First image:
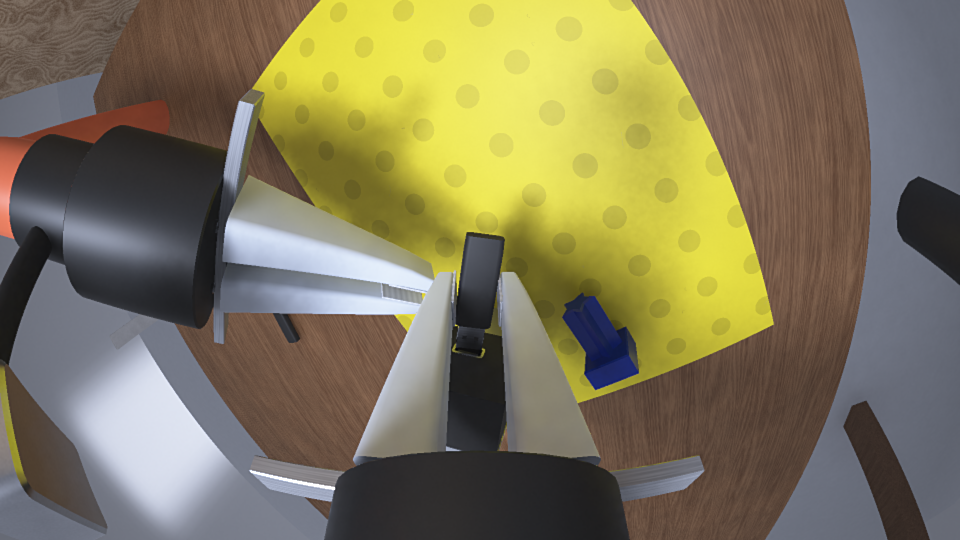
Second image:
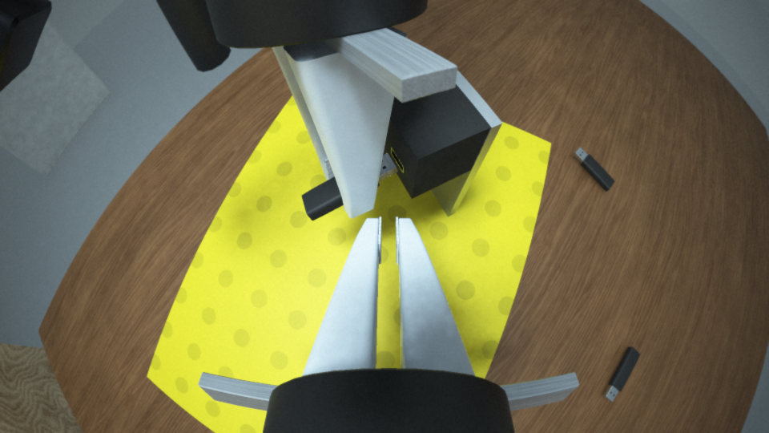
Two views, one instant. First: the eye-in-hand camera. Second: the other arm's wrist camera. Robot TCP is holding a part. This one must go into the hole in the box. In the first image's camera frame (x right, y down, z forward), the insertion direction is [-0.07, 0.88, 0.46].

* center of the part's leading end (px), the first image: (468, 346)
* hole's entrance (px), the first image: (468, 350)
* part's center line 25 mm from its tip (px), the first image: (476, 297)
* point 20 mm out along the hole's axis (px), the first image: (471, 315)
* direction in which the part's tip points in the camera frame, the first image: [-0.14, 0.94, 0.32]
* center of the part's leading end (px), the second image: (393, 162)
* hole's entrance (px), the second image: (397, 160)
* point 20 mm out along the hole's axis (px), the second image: (363, 175)
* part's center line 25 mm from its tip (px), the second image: (351, 183)
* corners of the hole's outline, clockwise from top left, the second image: (391, 148), (403, 166), (402, 171), (391, 153)
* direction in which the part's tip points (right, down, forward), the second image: [0.89, -0.46, -0.02]
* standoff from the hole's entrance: 2.4 mm
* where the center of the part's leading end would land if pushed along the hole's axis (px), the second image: (397, 160)
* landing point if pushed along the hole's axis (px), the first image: (468, 350)

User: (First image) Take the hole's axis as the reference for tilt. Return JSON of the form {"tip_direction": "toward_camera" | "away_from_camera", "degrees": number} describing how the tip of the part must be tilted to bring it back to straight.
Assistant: {"tip_direction": "away_from_camera", "degrees": 9}

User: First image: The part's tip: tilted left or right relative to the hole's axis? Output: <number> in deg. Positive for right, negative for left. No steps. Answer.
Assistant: -4

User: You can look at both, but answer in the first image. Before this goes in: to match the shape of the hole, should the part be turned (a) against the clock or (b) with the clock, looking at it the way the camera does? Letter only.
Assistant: b

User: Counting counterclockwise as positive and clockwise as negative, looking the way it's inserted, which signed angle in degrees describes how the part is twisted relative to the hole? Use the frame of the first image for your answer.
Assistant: 16°

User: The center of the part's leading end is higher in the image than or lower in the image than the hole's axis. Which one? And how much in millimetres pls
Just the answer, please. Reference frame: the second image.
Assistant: 0.1 mm lower

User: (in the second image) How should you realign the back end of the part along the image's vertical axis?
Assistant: Tilt it up

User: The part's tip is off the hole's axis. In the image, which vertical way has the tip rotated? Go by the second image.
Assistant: Up
